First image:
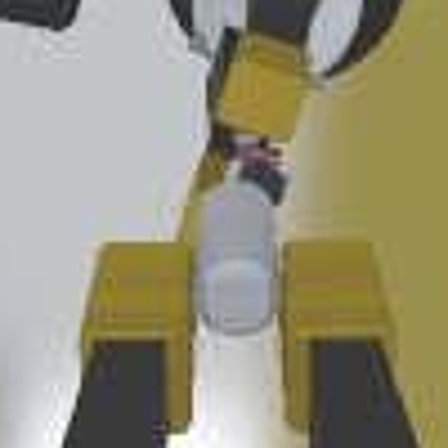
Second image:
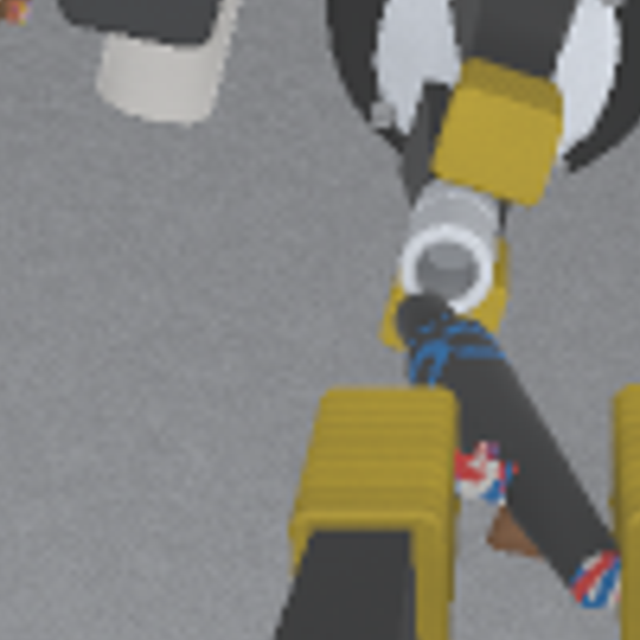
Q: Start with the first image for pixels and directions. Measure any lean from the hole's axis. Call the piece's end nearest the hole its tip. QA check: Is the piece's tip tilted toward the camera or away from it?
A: The tip is tilted 18° toward the camera.
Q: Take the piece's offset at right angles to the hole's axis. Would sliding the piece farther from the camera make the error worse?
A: No
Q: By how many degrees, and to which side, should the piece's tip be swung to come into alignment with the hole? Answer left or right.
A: 2 degrees, left
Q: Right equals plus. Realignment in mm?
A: -3.5 mm
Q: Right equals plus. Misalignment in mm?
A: 3.5 mm
